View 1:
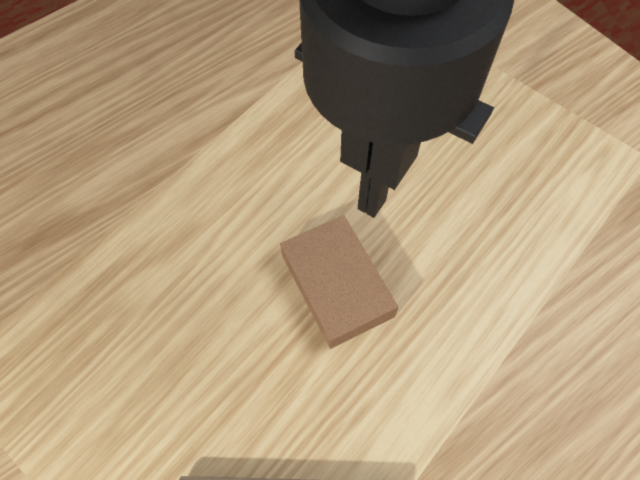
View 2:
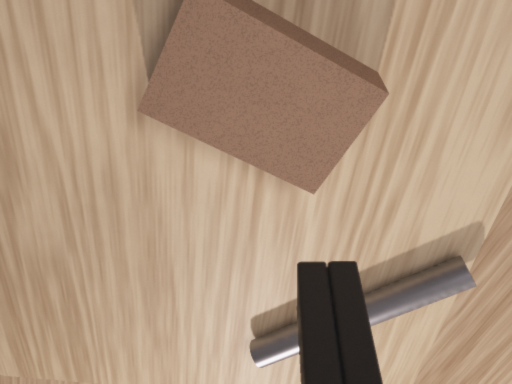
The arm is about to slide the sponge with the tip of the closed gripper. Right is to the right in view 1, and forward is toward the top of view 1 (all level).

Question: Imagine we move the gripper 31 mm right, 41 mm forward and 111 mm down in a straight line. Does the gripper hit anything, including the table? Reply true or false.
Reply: false
